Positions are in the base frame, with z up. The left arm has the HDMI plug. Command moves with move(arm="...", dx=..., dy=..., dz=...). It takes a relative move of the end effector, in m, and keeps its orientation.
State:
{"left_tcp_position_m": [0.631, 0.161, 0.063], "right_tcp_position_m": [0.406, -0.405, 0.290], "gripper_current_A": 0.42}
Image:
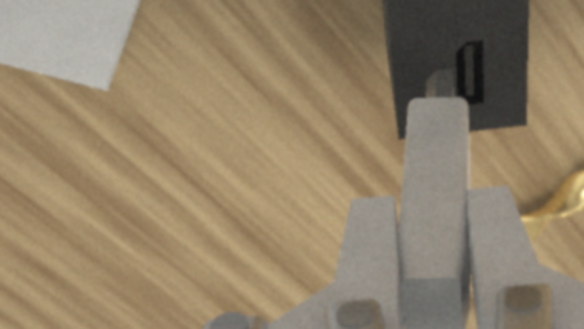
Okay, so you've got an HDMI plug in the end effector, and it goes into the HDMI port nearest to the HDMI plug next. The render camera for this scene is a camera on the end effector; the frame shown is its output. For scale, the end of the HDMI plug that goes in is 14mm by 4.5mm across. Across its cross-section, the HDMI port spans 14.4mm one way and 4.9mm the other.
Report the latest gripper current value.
0.42 A
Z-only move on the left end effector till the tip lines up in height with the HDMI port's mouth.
move(arm="left", dx=0.000, dy=0.000, dz=-0.005)
